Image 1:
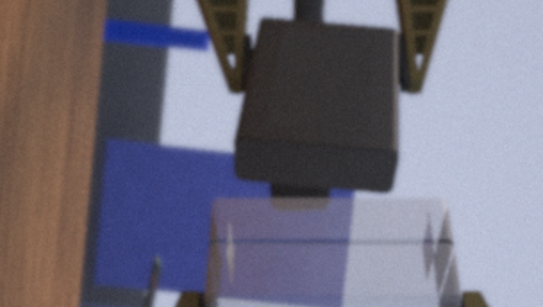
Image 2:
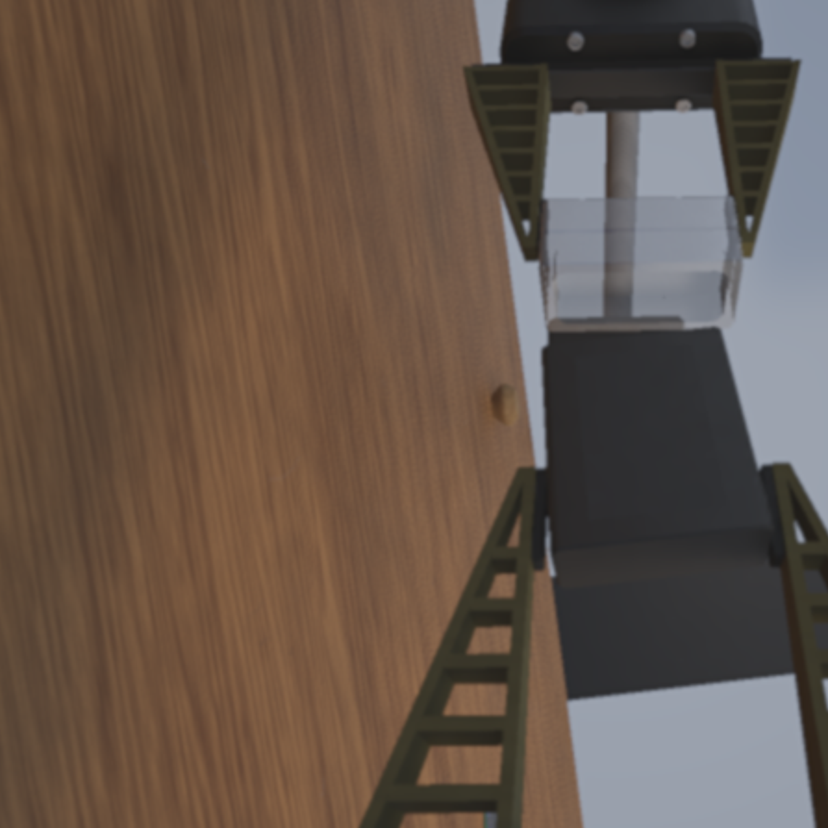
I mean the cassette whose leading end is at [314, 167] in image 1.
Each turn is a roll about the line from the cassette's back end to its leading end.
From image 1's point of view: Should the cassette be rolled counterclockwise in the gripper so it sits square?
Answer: yes
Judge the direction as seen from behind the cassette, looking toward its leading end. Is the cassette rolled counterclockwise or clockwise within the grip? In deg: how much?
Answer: counterclockwise, 2.5°
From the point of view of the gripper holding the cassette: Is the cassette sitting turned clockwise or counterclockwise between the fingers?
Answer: counterclockwise
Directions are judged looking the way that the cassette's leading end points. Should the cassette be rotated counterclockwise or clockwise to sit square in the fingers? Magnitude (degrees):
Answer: clockwise, 2.5°
